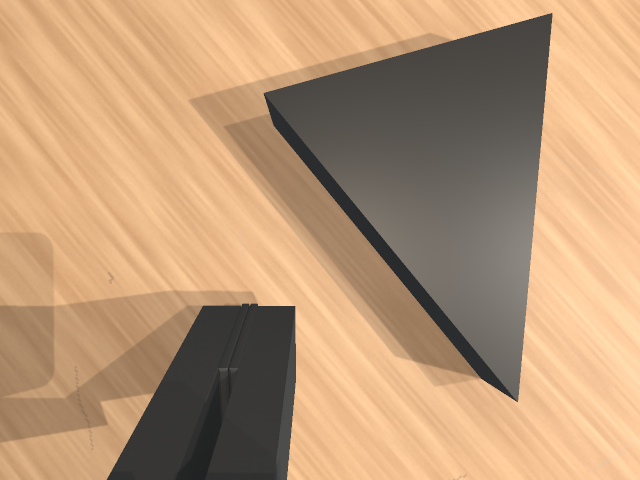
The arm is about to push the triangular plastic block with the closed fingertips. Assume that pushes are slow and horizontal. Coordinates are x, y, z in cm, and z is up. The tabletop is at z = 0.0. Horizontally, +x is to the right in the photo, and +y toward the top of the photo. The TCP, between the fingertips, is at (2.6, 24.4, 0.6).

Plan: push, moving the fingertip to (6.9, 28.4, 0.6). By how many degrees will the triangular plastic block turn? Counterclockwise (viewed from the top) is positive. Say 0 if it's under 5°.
0

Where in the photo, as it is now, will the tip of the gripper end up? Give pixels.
(415, 189)

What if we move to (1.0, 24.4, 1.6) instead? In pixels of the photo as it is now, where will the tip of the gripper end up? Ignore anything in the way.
(179, 345)

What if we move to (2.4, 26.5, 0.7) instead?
(247, 259)

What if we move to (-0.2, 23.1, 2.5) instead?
(110, 411)

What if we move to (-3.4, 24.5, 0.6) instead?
(23, 335)
